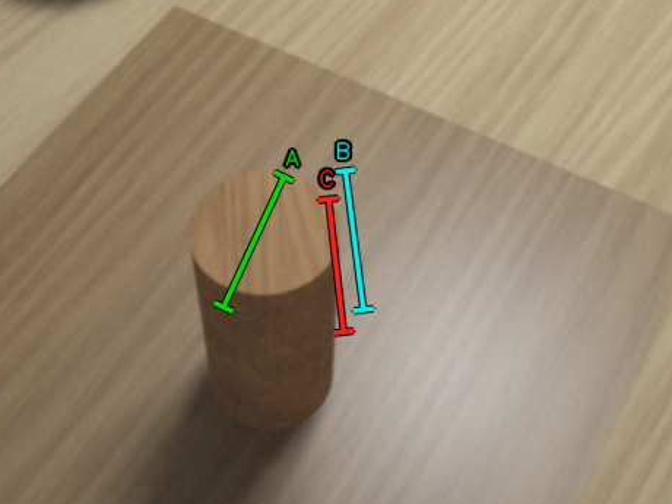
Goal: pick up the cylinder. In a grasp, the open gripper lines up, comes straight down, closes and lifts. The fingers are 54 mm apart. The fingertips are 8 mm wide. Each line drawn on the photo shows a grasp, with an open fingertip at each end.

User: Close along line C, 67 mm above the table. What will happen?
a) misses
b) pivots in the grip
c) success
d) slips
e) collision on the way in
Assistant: d
